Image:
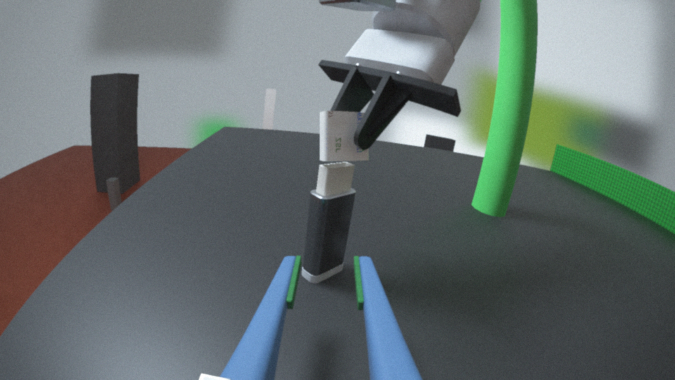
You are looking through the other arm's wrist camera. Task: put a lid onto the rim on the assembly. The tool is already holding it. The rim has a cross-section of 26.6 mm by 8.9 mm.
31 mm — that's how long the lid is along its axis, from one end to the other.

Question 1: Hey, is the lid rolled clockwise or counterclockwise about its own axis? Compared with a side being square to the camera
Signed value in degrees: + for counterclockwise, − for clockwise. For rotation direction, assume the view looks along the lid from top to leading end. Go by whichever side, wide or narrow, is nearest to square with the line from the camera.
22.6
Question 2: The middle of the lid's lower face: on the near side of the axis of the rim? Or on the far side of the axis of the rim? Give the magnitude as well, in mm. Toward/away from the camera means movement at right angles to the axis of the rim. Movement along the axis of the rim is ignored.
Hard to tell from this view: somewhere between 7.0 mm to the near side and 5.0 mm to the far side. I'd look again from closer, or from another side.
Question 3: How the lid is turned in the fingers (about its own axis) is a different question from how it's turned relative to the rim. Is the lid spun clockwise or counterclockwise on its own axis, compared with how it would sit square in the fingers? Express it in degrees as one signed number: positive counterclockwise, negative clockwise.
-25.6
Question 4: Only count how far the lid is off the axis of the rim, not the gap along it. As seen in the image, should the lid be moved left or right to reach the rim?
Left
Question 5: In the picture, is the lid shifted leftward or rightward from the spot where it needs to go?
It's shifted rightward.
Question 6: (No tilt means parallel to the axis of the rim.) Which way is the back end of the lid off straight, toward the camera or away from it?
Away from the camera, by 8.4°.
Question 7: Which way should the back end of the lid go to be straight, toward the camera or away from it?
Toward the camera, by 8.4°.
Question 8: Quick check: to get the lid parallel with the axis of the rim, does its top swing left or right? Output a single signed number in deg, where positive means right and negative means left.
7.9
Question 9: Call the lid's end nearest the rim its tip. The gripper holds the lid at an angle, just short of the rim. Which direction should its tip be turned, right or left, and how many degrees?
Left, 7.9 degrees
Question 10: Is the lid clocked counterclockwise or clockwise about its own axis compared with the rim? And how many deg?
26.1° clockwise
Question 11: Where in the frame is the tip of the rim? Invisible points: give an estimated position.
(337, 165)
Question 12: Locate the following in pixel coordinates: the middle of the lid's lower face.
(344, 160)
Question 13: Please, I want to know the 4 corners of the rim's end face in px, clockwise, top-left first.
(318, 165), (345, 161), (355, 165), (328, 168)
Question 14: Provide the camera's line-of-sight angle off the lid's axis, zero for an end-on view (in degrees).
85.5
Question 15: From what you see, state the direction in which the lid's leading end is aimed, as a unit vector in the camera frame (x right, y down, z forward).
[-0.01, 0.98, 0.19]
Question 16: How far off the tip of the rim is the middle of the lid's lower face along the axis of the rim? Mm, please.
5.1 mm
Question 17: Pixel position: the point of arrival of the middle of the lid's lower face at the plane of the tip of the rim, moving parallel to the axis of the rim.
(343, 168)
